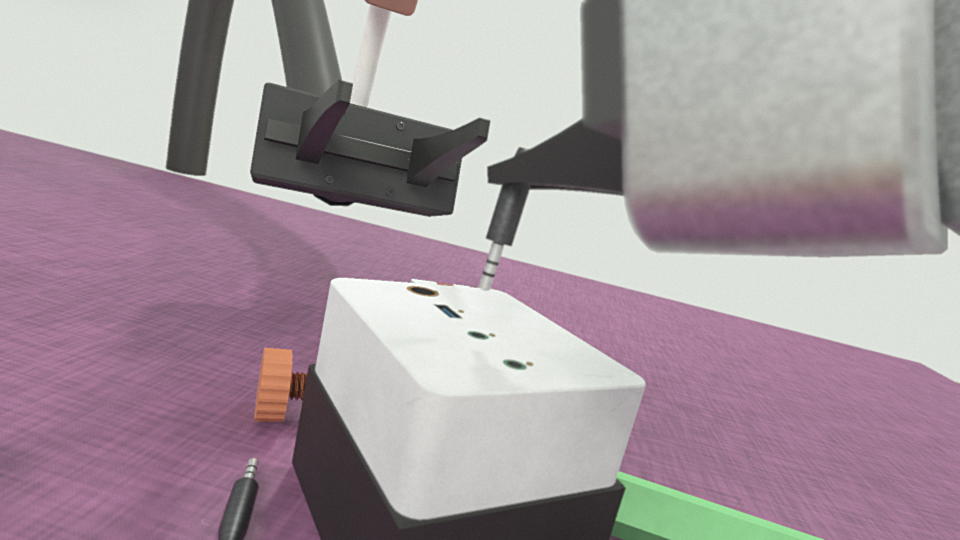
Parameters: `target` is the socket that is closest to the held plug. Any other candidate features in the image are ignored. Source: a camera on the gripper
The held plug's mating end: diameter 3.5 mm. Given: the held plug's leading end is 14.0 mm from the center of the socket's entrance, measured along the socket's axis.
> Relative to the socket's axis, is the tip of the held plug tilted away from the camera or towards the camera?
Towards

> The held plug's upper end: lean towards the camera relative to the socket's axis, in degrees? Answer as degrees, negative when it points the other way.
-5

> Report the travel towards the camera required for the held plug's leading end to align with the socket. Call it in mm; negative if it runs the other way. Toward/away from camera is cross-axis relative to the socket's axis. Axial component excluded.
-2

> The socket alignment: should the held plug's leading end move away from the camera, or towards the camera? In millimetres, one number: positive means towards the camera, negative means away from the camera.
-2

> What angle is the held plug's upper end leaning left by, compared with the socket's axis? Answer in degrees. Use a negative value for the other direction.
-4

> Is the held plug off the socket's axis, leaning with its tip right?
No
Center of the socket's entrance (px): [478, 335]
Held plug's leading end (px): [483, 289]
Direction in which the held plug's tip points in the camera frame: [-0.29, 0.95, 0.12]
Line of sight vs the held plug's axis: 82 degrees
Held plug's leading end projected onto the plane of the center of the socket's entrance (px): [472, 336]
